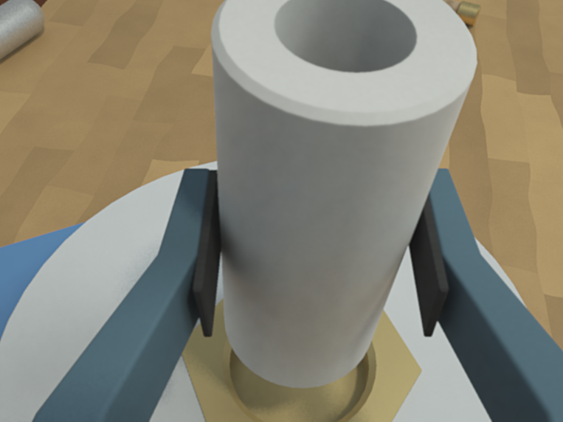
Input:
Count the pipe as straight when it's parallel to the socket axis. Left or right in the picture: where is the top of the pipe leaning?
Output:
Right
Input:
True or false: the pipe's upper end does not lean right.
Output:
false
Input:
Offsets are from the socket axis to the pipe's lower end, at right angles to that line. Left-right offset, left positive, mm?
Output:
1 mm
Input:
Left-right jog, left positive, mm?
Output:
-1 mm
